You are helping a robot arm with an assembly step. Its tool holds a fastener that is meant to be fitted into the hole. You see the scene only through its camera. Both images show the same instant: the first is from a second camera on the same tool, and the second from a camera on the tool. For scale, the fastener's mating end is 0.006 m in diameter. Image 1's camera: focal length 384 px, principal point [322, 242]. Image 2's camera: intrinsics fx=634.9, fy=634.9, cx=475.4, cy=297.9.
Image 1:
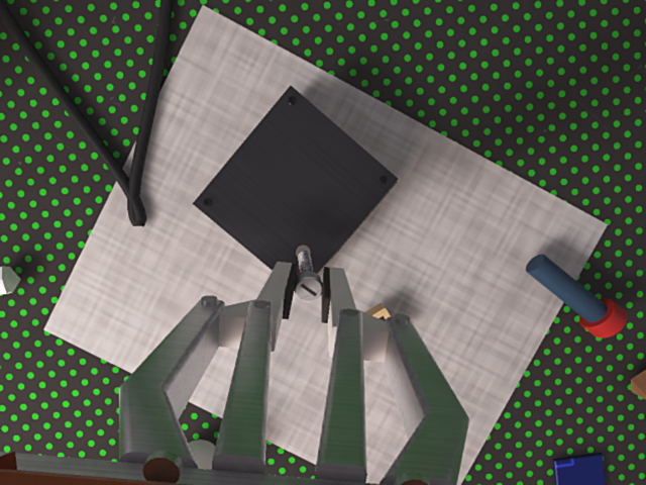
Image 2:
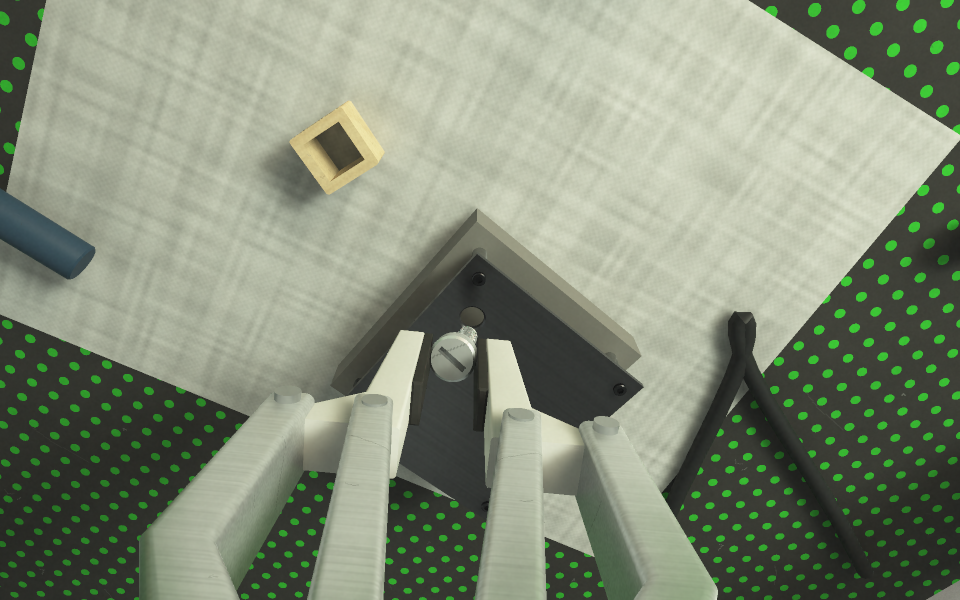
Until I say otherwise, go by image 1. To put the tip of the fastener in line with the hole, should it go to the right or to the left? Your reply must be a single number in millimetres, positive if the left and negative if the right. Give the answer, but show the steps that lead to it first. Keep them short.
Tip at [304, 255], hole at [302, 252]
Gap along the axis ≈ 12.3 mm
Pushed straight in, it lands at [305, 253]
Its miss has a component of 2.3 px to the right
Scale that way ≈ 1.98 px/mm
Offset = 2.3 / 1.98 = 1.2 mm
Final answer: 1.2
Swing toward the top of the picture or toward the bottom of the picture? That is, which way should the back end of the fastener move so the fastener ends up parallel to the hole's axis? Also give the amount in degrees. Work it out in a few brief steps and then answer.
Tip at [304, 255]
30 mm back along its center line: [308, 286]
If it were straight, that would be at [301, 263]
The difference has a component of 24.2 px toward the bottom of the picture
At about 2.49 px/mm, that's 24.2 / 2.49 = 9.7 mm
Its back end leans asin(9.7 / 30) = 19° that way, so its tip points toward the top of the picture
Final answer: up, 19 deg
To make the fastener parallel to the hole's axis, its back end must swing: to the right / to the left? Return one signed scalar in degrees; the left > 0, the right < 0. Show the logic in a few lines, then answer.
Tip at [304, 255]
30 mm back along its center line: [308, 286]
If it were straight, that would be at [301, 263]
The difference has a component of 6.6 px to the right
At about 2.51 px/mm, that's 6.6 / 2.51 = 2.6 mm
Its back end leans asin(2.6 / 30) = 5° that way, so its tip points to the left
Final answer: 5
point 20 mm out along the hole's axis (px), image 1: [301, 256]
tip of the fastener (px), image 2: [467, 336]
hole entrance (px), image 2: [472, 318]
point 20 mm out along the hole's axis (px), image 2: [470, 351]
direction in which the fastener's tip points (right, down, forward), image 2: [0.10, -0.11, 0.99]
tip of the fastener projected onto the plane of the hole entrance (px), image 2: [468, 317]
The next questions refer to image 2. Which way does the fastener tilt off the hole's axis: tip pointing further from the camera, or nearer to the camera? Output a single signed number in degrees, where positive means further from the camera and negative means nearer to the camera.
19
